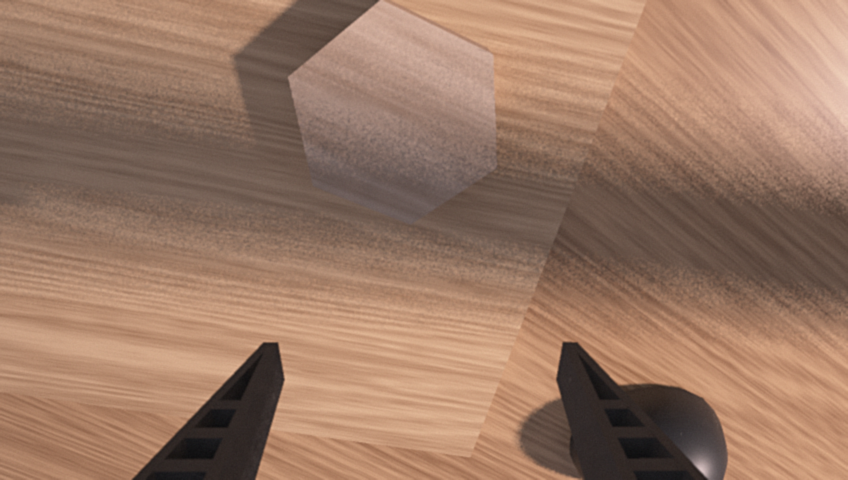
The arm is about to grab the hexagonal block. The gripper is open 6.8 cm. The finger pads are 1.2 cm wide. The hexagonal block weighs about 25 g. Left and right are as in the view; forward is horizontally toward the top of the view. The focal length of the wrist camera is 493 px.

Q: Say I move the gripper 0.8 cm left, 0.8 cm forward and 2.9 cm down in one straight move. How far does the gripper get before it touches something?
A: All the way
